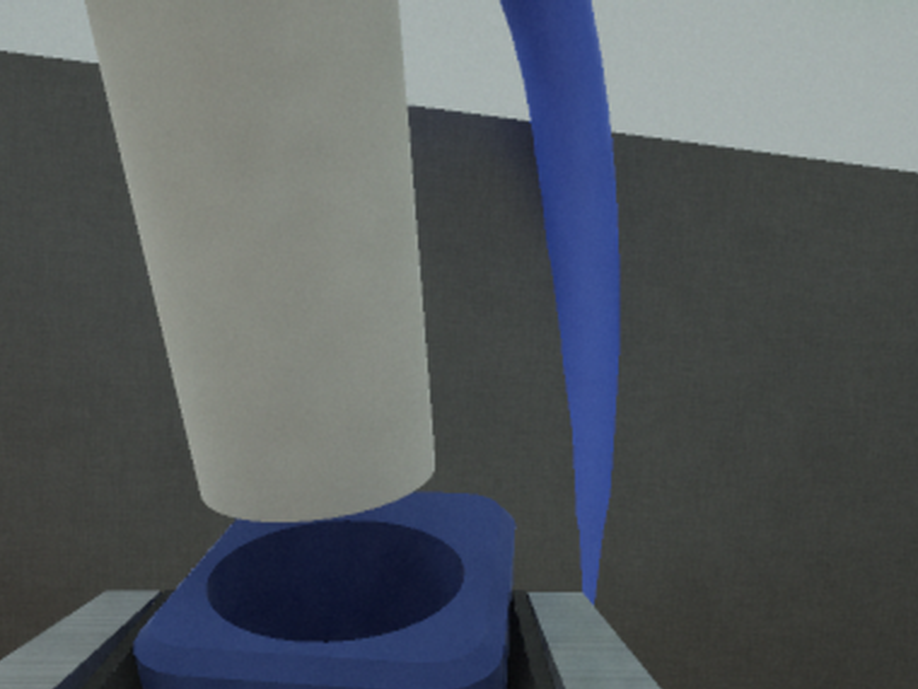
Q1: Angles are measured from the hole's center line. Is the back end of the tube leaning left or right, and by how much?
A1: Left, 4°

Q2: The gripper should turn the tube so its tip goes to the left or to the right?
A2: So the tip goes to the left.

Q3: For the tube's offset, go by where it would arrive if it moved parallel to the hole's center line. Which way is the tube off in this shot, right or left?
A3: It's off to the left.

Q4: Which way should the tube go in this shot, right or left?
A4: It should go right.

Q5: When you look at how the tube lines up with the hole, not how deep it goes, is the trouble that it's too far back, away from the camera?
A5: Yes

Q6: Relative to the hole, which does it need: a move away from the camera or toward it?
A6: toward

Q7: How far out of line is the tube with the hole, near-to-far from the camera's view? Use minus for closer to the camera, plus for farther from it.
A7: +3.9 mm
